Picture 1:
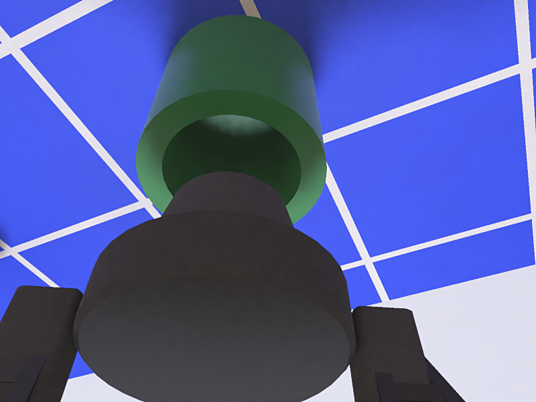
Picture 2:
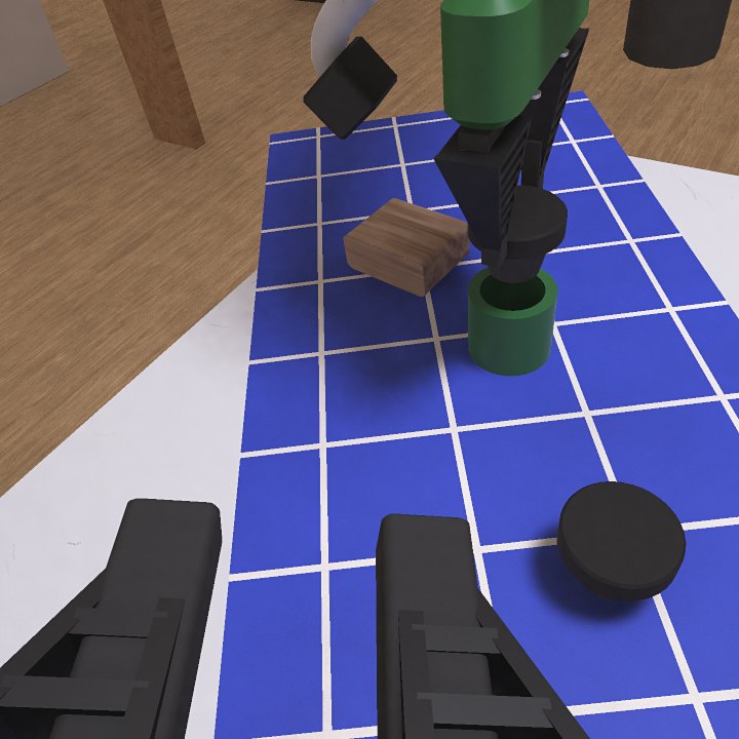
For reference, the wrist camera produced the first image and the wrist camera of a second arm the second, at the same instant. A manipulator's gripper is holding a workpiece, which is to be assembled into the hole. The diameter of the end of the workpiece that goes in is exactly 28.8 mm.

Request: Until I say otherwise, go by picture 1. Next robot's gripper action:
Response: It's lined up and straight, so slide it straight in.
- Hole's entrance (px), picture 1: [232, 174]
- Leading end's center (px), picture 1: [228, 217]
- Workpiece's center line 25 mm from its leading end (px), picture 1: [218, 333]
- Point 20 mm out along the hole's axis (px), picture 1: [225, 245]
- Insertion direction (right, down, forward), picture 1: [0.00, -0.67, 0.74]
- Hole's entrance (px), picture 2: [512, 289]
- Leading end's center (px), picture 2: [513, 267]
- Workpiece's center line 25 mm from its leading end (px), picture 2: [516, 218]
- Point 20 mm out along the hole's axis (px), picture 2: [514, 253]
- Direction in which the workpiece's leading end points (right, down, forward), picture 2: [0.11, 0.69, 0.72]
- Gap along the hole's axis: 12.7 mm
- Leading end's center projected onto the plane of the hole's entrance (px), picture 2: [512, 289]
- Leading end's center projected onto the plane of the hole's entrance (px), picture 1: [232, 175]
